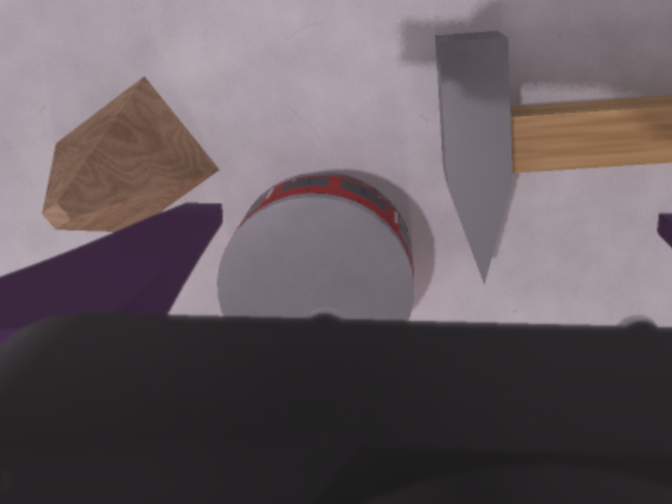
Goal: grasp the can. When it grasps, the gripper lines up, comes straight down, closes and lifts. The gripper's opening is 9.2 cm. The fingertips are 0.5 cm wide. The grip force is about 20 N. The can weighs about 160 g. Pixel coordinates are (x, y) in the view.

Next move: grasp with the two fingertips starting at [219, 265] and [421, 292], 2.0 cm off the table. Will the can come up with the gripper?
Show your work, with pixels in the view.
Way in: clear.
The fingers overlap it by 1.5 cm from their tips.
Width at the pads: 8.4 cm
Once gripped, the pads press on it head-on.
Weight: about 160 g
Center of mass: [320, 272], 0.2 cm horizontally from the middle of where it's gripped
The pads can hold that.
Answer: Yes.
